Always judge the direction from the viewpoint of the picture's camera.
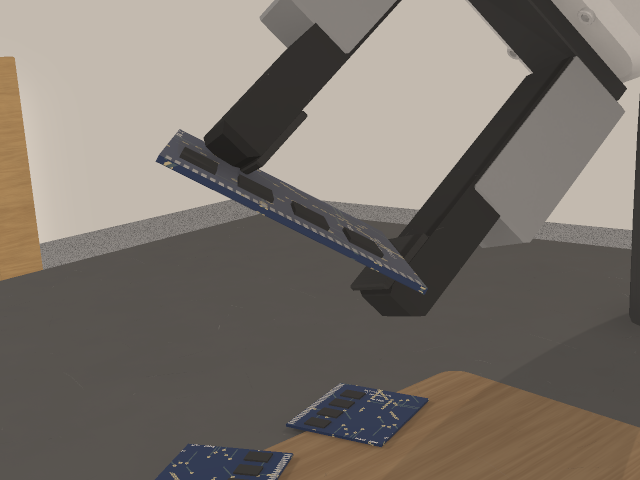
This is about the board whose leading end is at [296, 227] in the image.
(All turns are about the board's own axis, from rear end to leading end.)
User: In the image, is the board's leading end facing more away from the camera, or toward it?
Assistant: Toward
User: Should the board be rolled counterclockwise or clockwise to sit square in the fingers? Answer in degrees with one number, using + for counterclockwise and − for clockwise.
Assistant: -17
